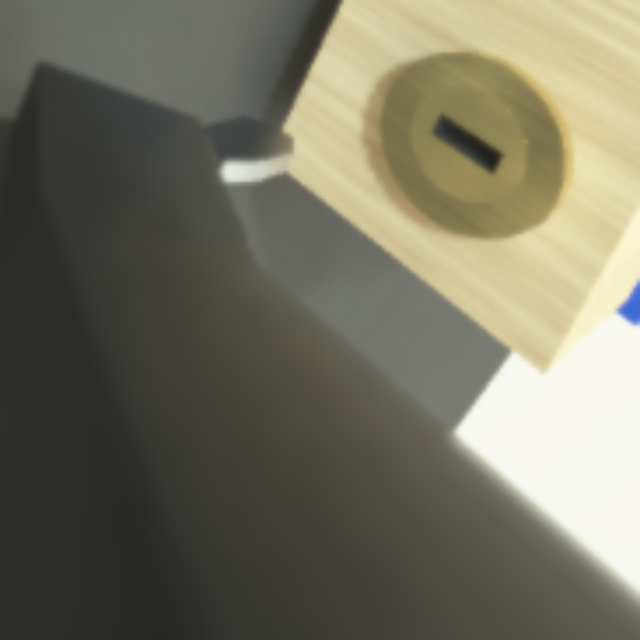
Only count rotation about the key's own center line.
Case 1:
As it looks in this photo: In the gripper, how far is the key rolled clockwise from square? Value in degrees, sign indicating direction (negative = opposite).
0
